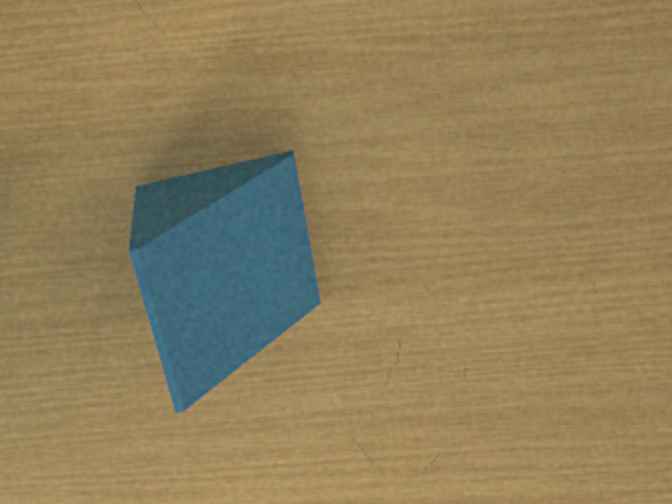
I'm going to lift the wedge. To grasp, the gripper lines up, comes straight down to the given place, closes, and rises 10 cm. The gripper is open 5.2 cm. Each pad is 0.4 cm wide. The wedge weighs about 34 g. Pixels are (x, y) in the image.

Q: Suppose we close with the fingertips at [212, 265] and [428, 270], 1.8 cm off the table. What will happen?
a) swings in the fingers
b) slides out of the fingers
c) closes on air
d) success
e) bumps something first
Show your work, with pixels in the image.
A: Way in: a finger hits the wedge at [207, 292].
Answer: e
